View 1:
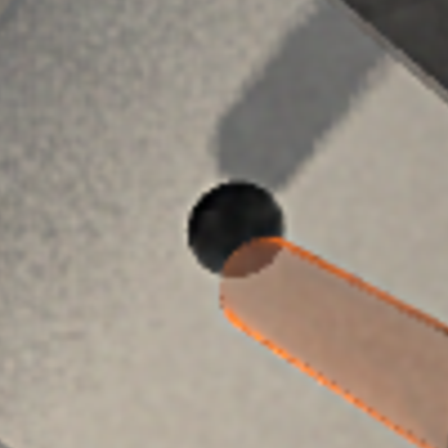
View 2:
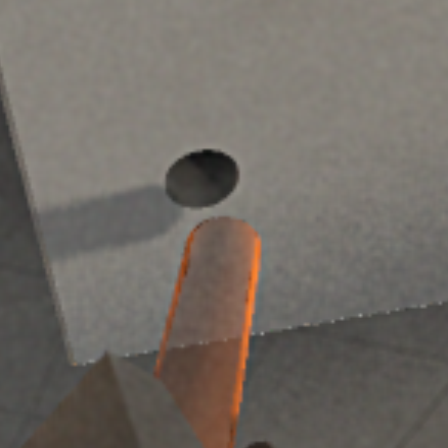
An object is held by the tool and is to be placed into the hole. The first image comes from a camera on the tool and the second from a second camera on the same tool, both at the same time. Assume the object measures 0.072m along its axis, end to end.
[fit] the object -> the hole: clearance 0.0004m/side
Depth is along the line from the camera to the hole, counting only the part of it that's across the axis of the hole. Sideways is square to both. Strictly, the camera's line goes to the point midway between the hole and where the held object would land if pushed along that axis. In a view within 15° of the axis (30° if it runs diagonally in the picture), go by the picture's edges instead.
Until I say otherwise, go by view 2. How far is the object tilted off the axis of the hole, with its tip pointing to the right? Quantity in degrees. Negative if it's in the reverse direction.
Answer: 10
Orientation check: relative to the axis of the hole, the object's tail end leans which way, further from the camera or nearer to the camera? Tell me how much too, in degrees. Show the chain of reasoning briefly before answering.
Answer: Tip at (223, 245)
30 mm back along its center line: (202, 353)
If it were straight, that would be at (261, 397)
The difference has a component of 46.6 px nearer to the camera
At about 5.93 px/mm, that's 46.6 / 5.93 = 7.9 mm
Its tail end leans asin(7.9 / 30) = 15° that way, so its tip points further from the camera
Answer: 15° nearer
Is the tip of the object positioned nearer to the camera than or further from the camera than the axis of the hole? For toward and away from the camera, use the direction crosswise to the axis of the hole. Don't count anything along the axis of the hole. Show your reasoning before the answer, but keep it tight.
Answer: View 2: tip at (223, 245), hole at (201, 179)
View 1: tip at (260, 283), hole at (236, 230)
Let g be the gap along the axis, d the offset away from view 2's camera, and s the offset to the right in view 2
s ≈ 0.7 mm
In view 2 it looks 9.6 mm out along the axis: 0.59 g + 0.81 d = 9.6
In view 1 it looks 5.7 mm out along the axis: 0.27 g - 0.86 d + 0.44 s = 5.7
Solving: g = 17.4 mm, d = -0.8 mm
Answer: Nearer
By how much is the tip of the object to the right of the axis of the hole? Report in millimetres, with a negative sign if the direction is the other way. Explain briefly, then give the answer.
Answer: Tip at (223, 245), hole at (201, 179)
Gap along the axis ≈ 17.4 mm
Pushed straight in, it lands at (205, 173)
Its miss has a component of 5.2 px to the right
Scale that way ≈ 7.31 px/mm
Offset = 5.2 / 7.31 = 0.7 mm
Answer: 0.7
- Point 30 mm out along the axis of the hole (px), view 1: (275, 307)
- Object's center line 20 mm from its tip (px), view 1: (360, 342)
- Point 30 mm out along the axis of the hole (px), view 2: (233, 310)
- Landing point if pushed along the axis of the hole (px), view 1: (238, 239)
